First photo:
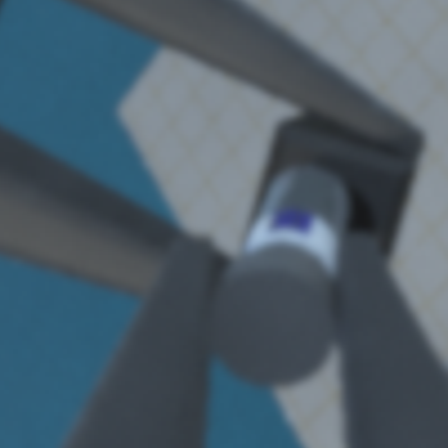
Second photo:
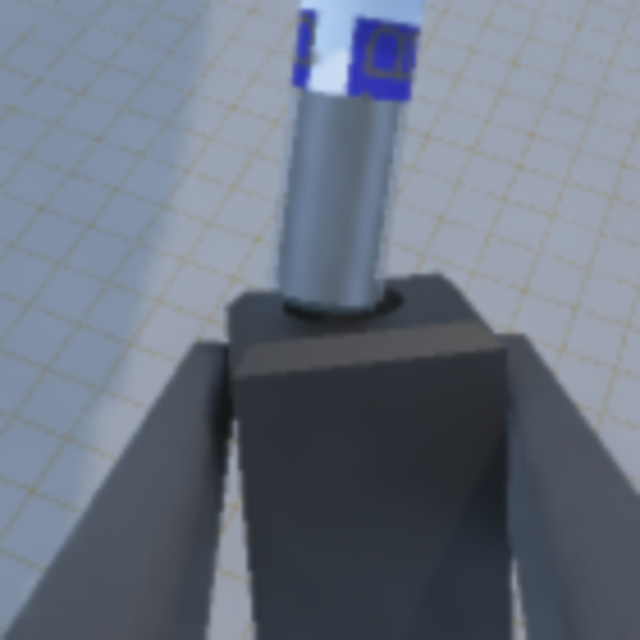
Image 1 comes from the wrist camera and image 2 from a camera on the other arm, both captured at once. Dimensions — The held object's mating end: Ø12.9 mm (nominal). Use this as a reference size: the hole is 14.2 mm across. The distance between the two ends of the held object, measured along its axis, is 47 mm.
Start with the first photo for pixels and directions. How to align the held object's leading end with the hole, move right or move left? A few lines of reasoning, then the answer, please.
Tip at (308, 203), hole at (331, 225)
Gap along the axis ≈ 2.2 mm
Pushed straight in, it lands at (309, 201)
Its miss has a component of 22.1 px left
Scale that way ≈ 6.15 px/mm
Offset = 22.1 / 6.15 = 3.6 mm
Answer: right
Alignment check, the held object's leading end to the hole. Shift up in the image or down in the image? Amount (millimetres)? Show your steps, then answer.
Tip at (308, 203), hole at (331, 225)
Gap along the axis ≈ 2.2 mm
Pushed straight in, it lands at (309, 201)
Its miss has a component of 24.0 px up in the image
Scale that way ≈ 6.14 px/mm
Offset = 24.0 / 6.14 = 3.9 mm
Answer: down, 3.9 mm
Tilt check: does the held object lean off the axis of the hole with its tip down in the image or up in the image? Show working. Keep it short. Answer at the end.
Tip at (308, 203)
30 mm back along its center line: (286, 274)
If it were straight, that would be at (289, 229)
The difference has a component of 45.8 px down in the image
At about 7.5 px/mm, that's 45.8 / 7.5 = 6.1 mm
Its rear end leans asin(6.1 / 30) = 12° that way, so its tip points up in the image
Answer: up
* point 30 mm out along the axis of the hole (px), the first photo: (317, 256)
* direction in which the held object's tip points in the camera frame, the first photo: [0.11, -0.24, 0.96]
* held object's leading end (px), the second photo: (322, 298)
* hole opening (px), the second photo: (343, 303)
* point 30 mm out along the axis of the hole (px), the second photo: (327, 41)
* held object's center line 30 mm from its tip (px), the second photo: (359, 26)
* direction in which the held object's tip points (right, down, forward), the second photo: [-0.14, 0.98, 0.15]
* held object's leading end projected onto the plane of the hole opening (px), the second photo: (324, 317)
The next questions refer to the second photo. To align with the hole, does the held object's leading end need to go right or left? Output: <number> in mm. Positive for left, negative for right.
-2.3
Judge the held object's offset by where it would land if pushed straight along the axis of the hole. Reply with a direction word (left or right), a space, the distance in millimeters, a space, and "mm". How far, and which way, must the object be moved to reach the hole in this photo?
right 2.3 mm
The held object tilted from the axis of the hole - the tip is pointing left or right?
left
